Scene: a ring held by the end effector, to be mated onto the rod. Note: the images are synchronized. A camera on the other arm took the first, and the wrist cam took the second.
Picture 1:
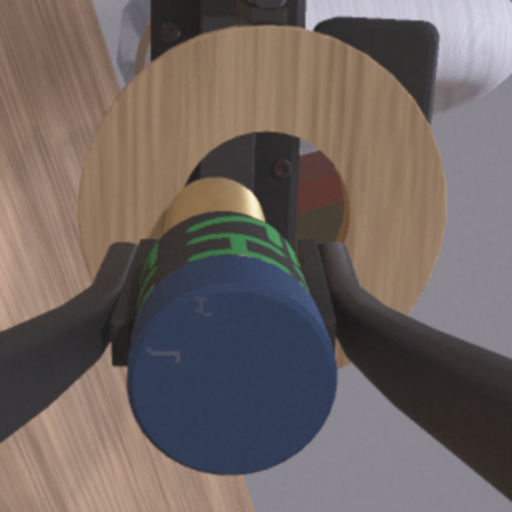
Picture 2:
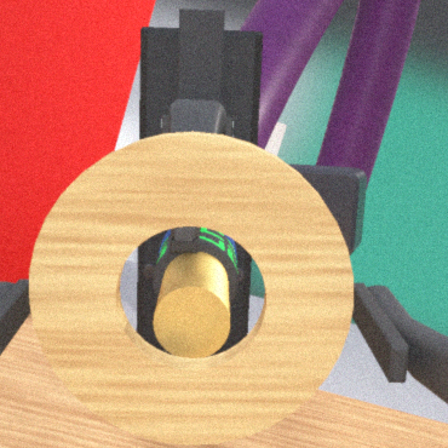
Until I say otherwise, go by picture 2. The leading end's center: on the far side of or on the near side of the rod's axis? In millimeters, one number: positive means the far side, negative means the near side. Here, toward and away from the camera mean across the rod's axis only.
-7
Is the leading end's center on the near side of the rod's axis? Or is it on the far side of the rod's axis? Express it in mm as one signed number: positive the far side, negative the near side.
-7
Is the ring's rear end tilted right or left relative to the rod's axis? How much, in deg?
left, 1.0 degrees
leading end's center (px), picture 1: (264, 217)
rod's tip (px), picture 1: (214, 225)
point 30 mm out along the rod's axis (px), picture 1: (209, 178)
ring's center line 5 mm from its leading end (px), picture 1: (261, 209)
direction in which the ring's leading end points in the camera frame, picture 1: [0.07, 0.30, -0.95]
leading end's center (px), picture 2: (192, 291)
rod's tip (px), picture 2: (191, 323)
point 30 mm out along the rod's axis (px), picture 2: (185, 393)
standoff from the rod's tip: 4 mm
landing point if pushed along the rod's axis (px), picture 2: (193, 284)
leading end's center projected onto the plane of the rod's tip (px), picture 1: (267, 224)
